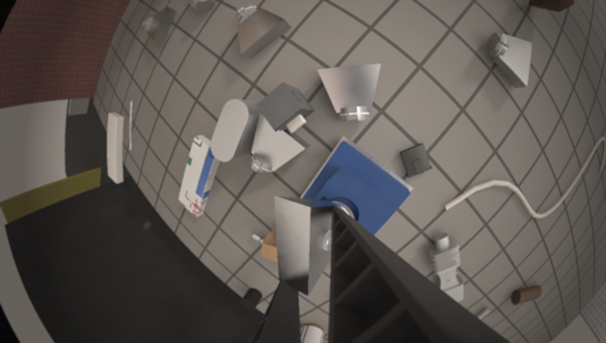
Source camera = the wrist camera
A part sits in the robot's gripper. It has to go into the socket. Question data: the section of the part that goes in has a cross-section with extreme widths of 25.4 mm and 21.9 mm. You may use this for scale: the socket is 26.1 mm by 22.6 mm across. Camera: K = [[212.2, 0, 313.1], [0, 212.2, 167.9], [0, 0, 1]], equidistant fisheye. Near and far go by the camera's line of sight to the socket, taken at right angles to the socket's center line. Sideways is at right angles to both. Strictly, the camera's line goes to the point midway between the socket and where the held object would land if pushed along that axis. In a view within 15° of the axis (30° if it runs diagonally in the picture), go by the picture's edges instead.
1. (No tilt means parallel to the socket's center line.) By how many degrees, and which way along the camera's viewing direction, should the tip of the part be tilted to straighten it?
7.2° away from the camera
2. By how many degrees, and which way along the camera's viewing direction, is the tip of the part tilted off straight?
7.2° toward the camera
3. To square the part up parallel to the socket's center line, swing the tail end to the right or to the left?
Right
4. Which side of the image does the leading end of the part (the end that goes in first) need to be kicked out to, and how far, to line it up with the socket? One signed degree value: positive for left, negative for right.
17.6°
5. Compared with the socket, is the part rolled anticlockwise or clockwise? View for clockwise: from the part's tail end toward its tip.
Anticlockwise
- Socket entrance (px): (340, 214)
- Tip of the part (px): (338, 219)
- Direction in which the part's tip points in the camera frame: [0.58, -0.16, 0.80]
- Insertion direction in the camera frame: [0.29, -0.17, 0.94]
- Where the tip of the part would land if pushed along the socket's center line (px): (340, 214)
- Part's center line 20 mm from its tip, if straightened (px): (330, 235)
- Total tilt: 19.0 deg
